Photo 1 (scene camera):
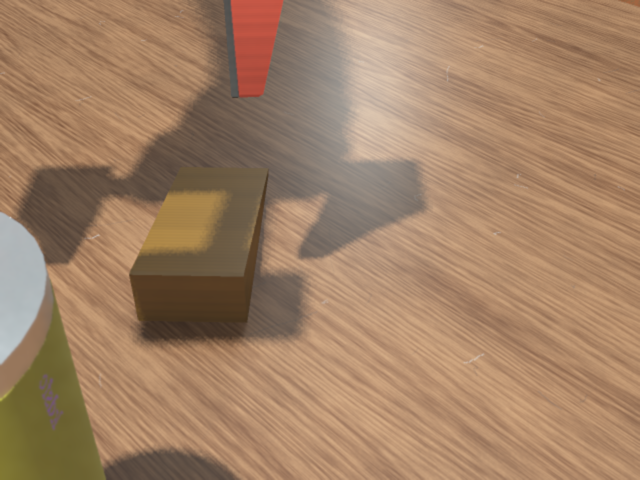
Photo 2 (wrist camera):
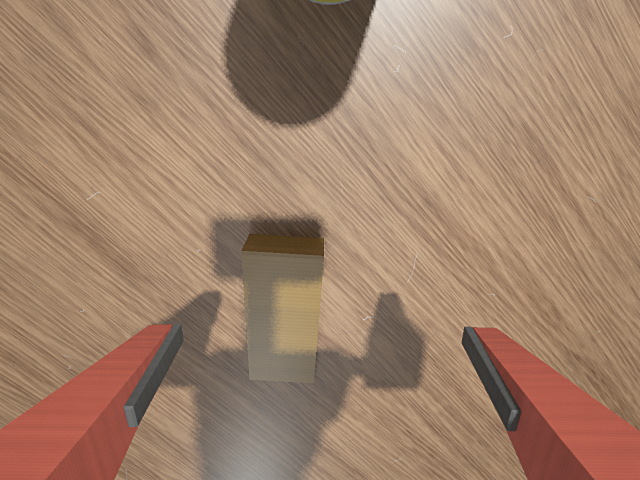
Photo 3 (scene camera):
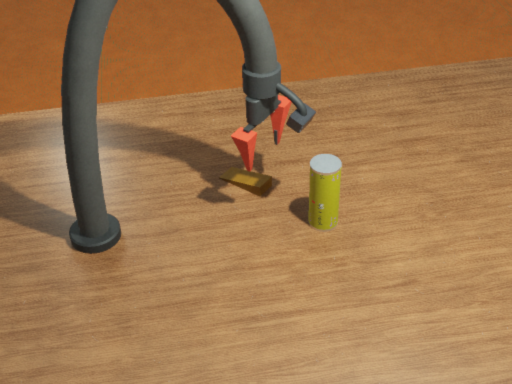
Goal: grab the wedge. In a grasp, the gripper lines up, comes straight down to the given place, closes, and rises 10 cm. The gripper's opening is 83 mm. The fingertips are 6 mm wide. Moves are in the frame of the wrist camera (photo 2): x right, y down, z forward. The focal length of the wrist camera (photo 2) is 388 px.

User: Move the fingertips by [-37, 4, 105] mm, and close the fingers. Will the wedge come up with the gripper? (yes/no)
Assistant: yes

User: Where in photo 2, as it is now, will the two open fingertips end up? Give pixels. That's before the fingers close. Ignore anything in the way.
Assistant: [183, 295] and [329, 296]

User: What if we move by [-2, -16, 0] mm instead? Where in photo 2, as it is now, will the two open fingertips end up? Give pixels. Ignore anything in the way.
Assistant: [177, 278] and [456, 281]

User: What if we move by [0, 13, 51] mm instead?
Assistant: [224, 334] and [418, 336]

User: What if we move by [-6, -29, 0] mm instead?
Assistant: [164, 233] and [443, 235]

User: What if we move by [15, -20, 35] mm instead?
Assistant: [253, 257] and [468, 259]

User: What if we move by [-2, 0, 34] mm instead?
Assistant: [210, 310] and [425, 312]

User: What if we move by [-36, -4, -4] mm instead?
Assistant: [50, 321] and [340, 324]
